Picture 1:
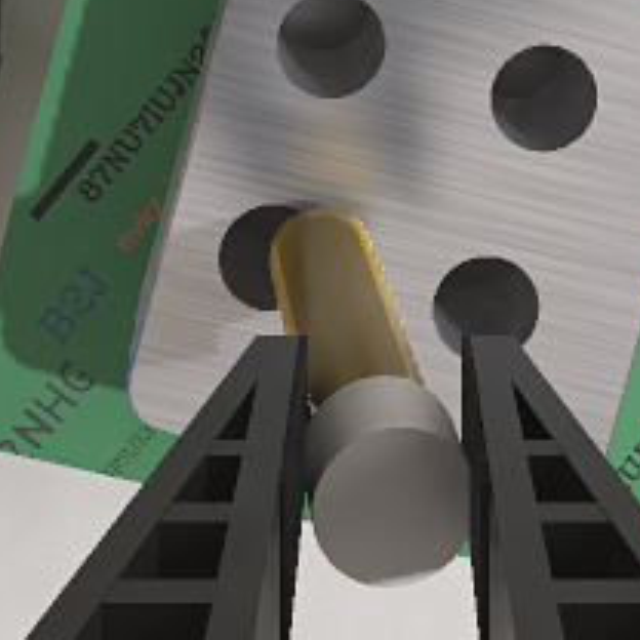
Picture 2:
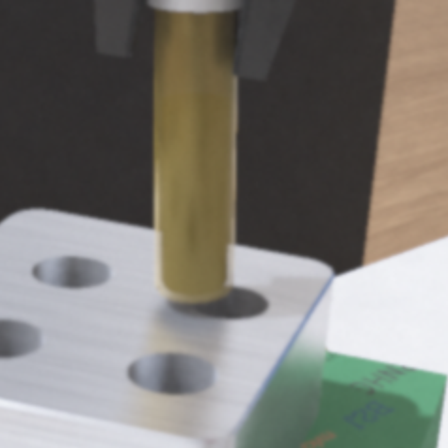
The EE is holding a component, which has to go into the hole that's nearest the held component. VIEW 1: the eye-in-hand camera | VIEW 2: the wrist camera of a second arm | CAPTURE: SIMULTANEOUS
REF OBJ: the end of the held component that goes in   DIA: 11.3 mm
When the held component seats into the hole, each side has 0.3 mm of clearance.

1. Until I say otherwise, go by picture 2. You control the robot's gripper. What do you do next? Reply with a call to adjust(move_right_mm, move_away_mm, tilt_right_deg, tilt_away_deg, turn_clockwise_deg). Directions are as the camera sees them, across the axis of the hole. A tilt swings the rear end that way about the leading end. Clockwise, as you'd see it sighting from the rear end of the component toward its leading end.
adjust(5.1, 1.0, 5, -3, 0)
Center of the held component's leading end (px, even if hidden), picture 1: (320, 253)
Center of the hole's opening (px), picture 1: (273, 257)
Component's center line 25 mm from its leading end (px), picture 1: (351, 358)
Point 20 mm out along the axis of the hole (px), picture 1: (275, 329)
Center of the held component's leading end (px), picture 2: (194, 289)
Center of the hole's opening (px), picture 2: (228, 302)
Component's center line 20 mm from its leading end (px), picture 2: (195, 157)
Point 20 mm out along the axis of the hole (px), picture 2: (241, 174)
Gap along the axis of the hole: 2 mm
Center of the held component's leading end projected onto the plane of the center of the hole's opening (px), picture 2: (193, 302)
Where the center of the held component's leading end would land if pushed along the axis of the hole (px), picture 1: (319, 246)

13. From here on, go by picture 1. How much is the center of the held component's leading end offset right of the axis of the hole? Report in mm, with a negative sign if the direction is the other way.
5

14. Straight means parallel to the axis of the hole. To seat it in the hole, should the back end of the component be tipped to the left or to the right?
left

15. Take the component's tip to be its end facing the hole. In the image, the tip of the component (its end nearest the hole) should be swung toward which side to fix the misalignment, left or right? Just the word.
right
